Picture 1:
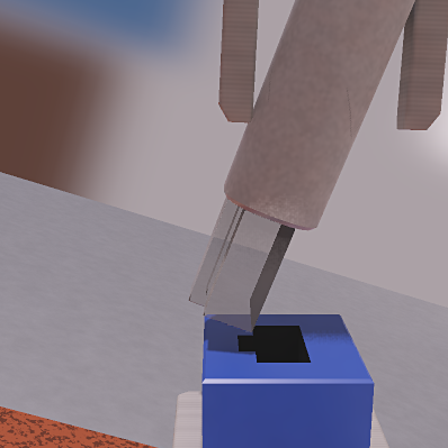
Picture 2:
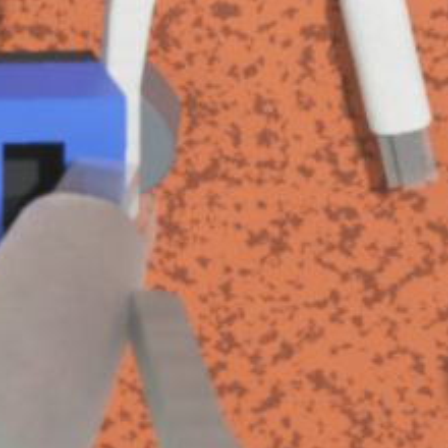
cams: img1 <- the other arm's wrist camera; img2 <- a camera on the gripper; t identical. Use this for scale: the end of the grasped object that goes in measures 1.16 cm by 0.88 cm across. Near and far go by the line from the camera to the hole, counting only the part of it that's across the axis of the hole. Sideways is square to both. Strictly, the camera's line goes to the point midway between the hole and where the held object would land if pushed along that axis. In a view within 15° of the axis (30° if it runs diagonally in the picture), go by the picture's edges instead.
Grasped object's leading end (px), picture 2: (105, 210)
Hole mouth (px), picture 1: (279, 343)
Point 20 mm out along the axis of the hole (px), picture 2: (60, 267)

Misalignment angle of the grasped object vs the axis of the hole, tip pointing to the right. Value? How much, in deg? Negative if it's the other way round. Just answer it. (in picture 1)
-20.6

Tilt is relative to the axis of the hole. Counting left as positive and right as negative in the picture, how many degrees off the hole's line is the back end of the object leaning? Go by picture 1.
-20.6°
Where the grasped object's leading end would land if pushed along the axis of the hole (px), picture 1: (227, 342)
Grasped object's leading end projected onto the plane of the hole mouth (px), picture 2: (97, 193)

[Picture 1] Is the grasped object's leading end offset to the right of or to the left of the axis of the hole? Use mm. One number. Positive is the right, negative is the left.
-7

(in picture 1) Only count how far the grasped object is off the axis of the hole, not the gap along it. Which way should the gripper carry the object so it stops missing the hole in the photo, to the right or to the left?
It should carry it to the right.
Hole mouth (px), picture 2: (33, 193)
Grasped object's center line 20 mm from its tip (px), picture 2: (68, 284)
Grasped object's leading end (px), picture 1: (227, 308)

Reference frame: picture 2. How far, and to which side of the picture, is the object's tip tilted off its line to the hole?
18.6° to the right

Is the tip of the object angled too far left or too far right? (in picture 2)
Too far right
